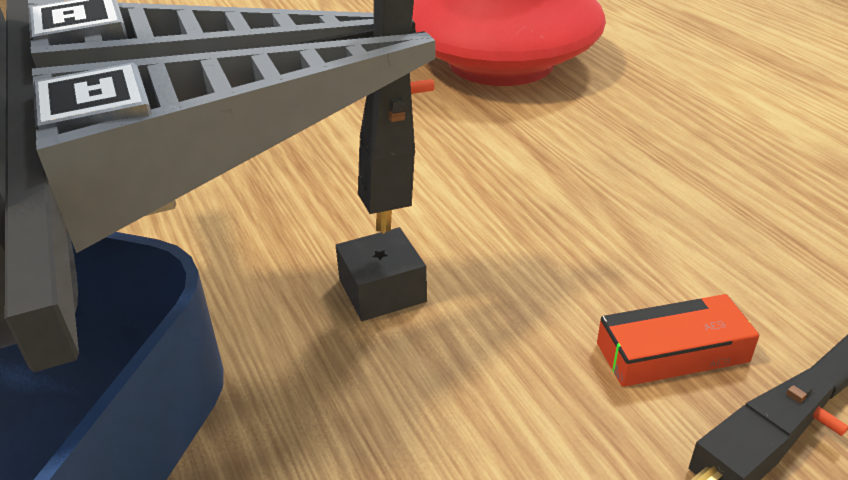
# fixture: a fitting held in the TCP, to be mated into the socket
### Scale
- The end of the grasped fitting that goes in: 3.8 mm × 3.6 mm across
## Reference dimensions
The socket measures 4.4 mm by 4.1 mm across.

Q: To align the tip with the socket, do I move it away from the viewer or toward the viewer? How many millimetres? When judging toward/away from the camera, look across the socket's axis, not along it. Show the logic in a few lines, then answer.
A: Tip at (383, 229), socket at (379, 254)
Gap along the axis ≈ 7.6 mm
Pushed straight in, it lands at (384, 253)
Its miss has a component of 1.2 px away from the viewer
Scale that way ≈ 2.42 px/mm
Offset = 1.2 / 2.42 = 0.5 mm
Answer: 0.5 mm toward
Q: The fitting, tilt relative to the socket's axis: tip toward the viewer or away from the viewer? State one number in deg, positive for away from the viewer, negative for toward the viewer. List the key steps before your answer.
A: If it were straight, the fitting would be seen about 53° from end-on
It's seen about 52° from end-on
Its top leans 53 - 52 = 1° toward the viewer, so its tip points away from the viewer
Answer: 1
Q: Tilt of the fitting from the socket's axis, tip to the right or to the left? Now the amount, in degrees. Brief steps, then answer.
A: Tip at (383, 229)
50 mm back along its center line: (391, 44)
If it were straight, that would be at (370, 41)
The difference has a component of 20.8 px to the right
At about 4.72 px/mm, that's 20.8 / 4.72 = 4.4 mm
Its top leans asin(4.4 / 50) = 5° that way, so its tip points to the left
Answer: 5° left
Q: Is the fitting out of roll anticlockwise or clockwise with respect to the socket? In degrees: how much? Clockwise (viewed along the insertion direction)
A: 0°
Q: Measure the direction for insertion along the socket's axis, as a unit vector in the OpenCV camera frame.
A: [0.02, 0.79, 0.61]
